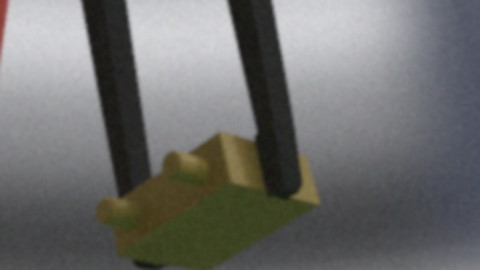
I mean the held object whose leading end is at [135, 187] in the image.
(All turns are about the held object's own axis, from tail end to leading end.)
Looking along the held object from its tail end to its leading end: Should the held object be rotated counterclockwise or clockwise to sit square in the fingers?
counterclockwise
